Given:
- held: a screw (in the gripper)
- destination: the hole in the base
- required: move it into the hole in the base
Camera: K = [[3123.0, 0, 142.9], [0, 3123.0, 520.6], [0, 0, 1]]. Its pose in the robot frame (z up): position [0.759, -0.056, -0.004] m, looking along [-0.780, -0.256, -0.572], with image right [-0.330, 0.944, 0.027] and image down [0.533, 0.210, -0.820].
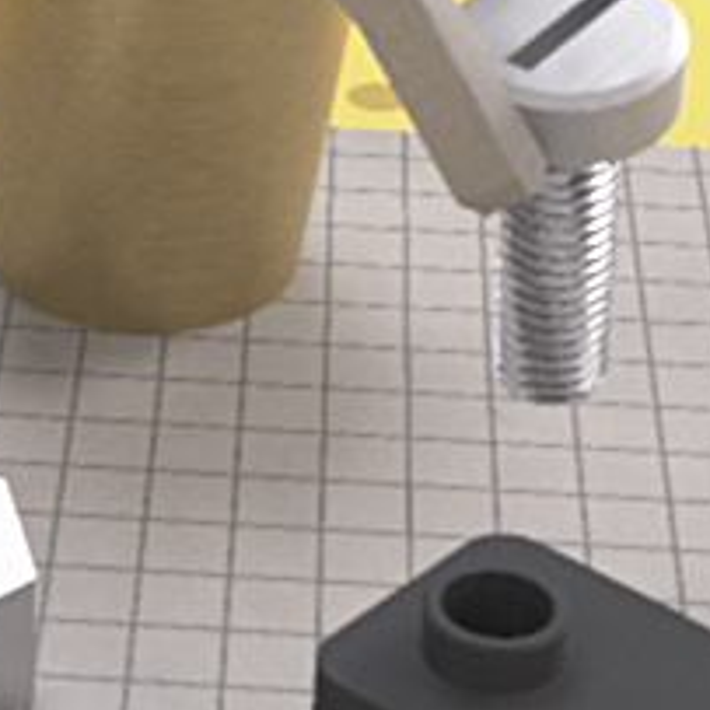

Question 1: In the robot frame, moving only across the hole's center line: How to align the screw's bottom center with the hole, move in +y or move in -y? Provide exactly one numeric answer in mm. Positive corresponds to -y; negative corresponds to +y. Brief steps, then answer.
Move right ≈ -2.3 mm, along [-0.17, 0.99, 0.00]
Move away from the camera ≈ 1.2 mm, along [-0.99, -0.17, 0.00]
y: -2.3 × 0.99 + 1.2 × -0.17 = -2.5 mm
So: 2.5

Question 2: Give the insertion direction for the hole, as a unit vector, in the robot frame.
[0.00, 0.00, -1.00]

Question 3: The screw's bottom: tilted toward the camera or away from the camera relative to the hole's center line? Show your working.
Bottom at [550, 371]
30 mm back along its center line: [563, 97]
If it were straight, that would be at [587, 61]
The difference has a component of 32.0 px toward the camera
At about 5.51 px/mm, that's 32.0 / 5.51 = 5.8 mm
Its top leans asin(5.8 / 30) = 11° that way, so its bottom points away from the camera
So: away

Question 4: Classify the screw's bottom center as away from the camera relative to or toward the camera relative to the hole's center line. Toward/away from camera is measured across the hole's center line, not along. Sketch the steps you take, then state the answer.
Bottom at [550, 371], hole at [497, 604]
Gap along the axis ≈ 26.6 mm
Pushed straight in, it lands at [521, 615]
Its miss has a component of 7.9 px toward the camera
Scale that way ≈ 6.34 px/mm
Offset = 7.9 / 6.34 = 1.2 mm
So: toward

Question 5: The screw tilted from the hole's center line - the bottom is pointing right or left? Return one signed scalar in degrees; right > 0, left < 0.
3

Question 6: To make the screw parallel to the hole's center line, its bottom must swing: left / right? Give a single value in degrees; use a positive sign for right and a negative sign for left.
-3

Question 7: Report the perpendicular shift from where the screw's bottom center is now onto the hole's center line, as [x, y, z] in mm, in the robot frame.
[-0.8, -2.5, 0.0]

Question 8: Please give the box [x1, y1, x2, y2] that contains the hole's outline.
[439, 570, 555, 639]

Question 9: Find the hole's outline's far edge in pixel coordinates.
[501, 571]

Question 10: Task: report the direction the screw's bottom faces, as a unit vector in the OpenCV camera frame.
[0.06, 0.70, 0.71]

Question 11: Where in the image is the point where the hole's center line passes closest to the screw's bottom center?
[525, 360]
